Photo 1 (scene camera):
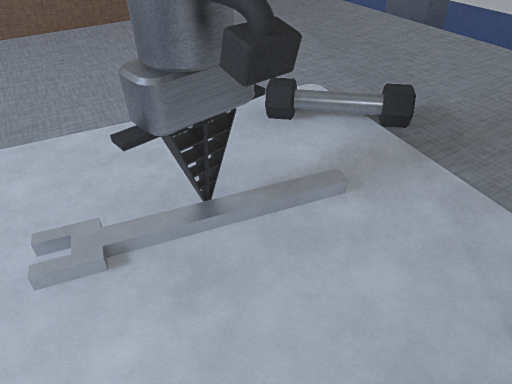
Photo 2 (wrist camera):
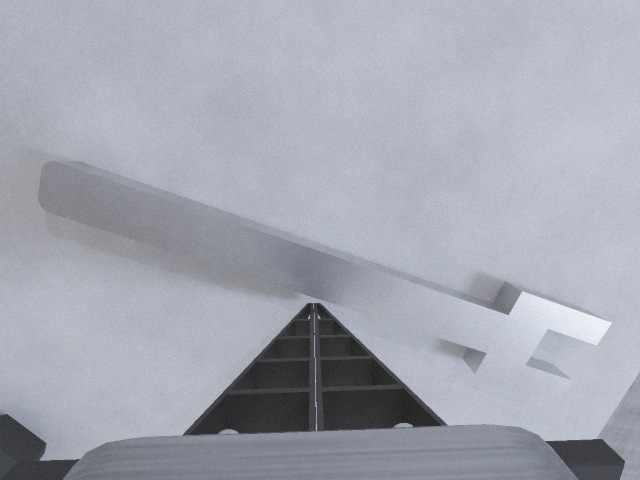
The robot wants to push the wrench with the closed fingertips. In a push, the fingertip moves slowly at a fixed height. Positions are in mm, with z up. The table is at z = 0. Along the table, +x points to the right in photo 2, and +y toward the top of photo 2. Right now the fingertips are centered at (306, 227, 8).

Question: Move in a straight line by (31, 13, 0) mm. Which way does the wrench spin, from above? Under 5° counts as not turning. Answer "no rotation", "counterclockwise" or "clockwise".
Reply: no rotation

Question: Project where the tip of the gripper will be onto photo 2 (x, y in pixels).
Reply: (379, 283)

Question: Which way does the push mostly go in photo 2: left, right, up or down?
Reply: right

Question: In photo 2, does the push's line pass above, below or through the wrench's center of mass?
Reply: Through it
